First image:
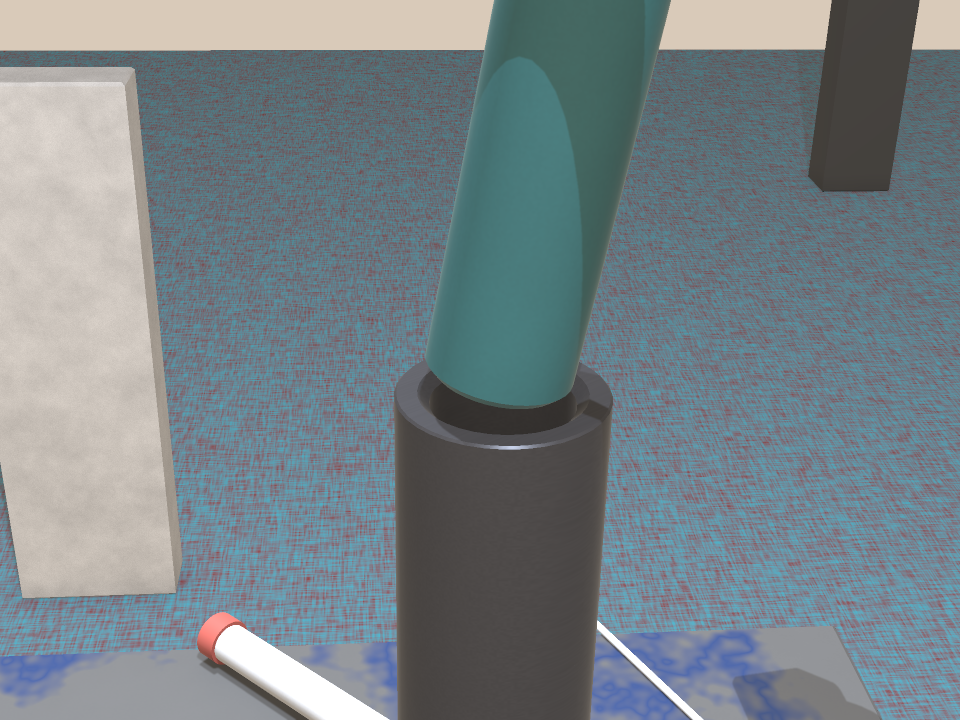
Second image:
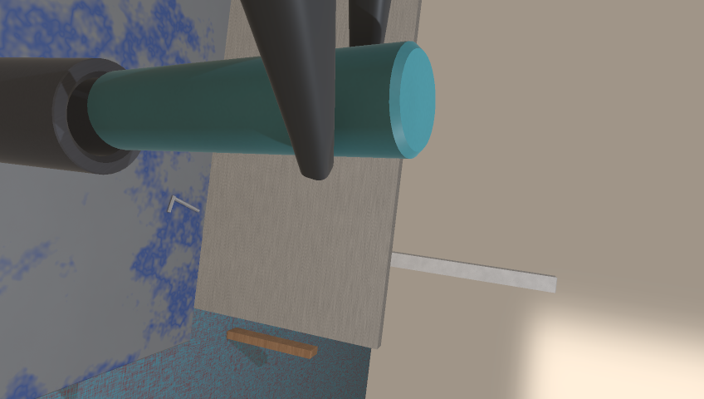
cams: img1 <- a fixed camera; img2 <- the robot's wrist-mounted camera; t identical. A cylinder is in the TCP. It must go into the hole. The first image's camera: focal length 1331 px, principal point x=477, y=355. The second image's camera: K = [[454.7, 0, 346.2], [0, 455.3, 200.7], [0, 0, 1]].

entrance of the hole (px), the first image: x=503, y=392
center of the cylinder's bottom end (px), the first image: x=497, y=375
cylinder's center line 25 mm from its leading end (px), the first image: x=528, y=236
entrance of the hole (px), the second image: x=106, y=117
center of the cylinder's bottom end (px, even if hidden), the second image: x=122, y=110
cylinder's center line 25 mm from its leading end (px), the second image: x=175, y=109
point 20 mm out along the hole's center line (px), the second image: x=156, y=121
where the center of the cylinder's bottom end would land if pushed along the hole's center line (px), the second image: x=111, y=110
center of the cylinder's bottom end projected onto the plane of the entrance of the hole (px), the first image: x=497, y=400

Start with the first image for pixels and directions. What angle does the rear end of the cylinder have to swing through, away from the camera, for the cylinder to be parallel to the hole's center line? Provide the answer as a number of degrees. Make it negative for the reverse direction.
0

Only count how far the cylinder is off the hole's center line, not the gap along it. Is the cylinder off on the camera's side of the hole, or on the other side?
the camera's side

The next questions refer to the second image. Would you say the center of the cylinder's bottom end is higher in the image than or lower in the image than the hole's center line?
higher

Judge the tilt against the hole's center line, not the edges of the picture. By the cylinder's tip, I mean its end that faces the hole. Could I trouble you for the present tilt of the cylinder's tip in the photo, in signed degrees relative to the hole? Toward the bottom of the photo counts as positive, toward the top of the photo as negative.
+3°

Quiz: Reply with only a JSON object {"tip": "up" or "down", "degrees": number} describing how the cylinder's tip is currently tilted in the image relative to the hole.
{"tip": "down", "degrees": 3}

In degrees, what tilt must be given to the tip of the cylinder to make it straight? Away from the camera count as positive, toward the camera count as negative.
-9°
